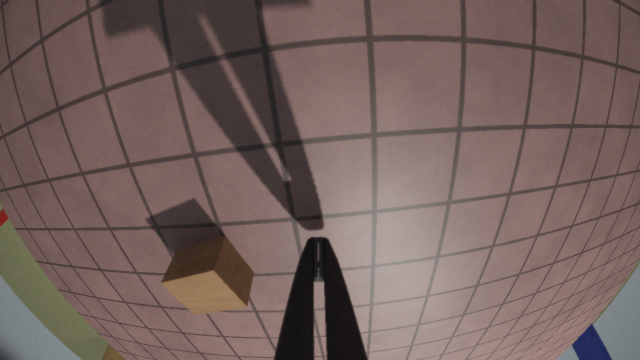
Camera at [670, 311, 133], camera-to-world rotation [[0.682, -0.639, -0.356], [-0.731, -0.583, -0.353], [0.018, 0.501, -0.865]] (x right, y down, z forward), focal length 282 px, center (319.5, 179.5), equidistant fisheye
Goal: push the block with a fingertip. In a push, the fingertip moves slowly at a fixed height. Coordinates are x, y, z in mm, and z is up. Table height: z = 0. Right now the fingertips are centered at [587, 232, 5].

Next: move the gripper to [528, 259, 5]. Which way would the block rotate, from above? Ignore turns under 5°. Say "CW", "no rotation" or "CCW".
no rotation
